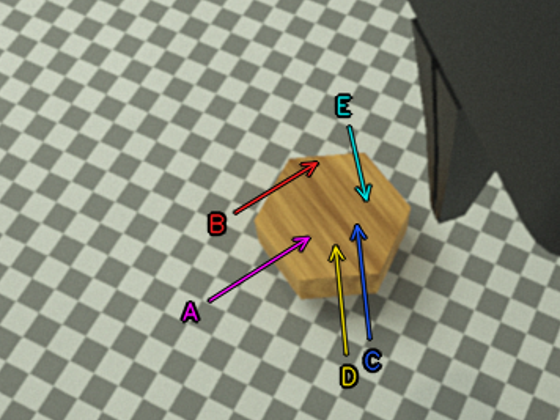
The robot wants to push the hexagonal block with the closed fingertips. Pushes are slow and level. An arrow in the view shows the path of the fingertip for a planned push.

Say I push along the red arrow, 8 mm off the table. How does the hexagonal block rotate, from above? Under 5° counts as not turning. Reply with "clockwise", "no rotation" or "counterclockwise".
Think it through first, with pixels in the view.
The push goes from (235, 212) to (316, 163).
In the view, it goes mostly right.
The center of mass is at (333, 225).
The push's line passes above the center of mass.
Pushing right, above the center of mass, turns it clockwise.
Answer: clockwise
